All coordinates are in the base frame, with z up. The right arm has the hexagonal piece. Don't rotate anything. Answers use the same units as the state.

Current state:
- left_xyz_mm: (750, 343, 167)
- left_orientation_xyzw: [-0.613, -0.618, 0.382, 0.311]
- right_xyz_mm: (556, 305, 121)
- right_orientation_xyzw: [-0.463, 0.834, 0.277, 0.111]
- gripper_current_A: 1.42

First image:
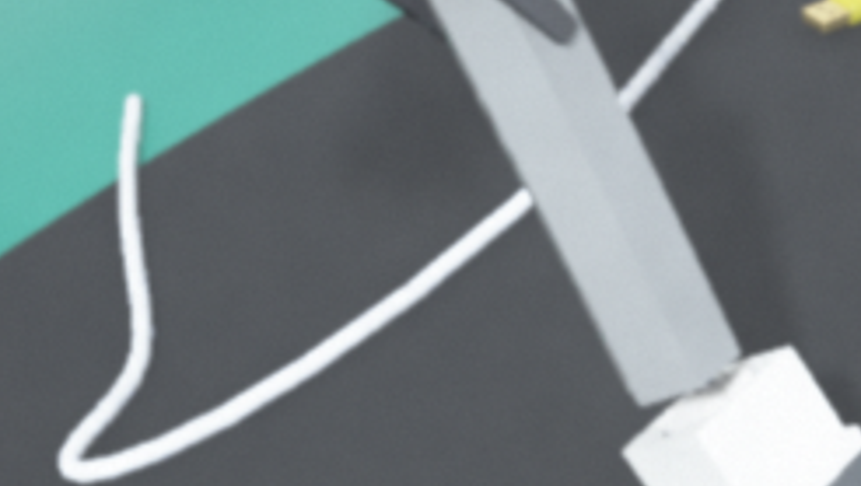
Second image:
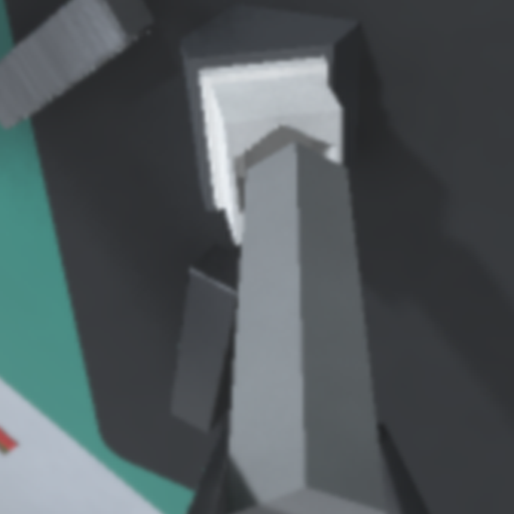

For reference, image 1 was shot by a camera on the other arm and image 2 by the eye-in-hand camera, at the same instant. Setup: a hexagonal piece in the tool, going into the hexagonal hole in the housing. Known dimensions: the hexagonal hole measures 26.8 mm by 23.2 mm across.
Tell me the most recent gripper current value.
1.42 A

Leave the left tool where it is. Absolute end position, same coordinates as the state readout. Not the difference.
(750, 343, 167)
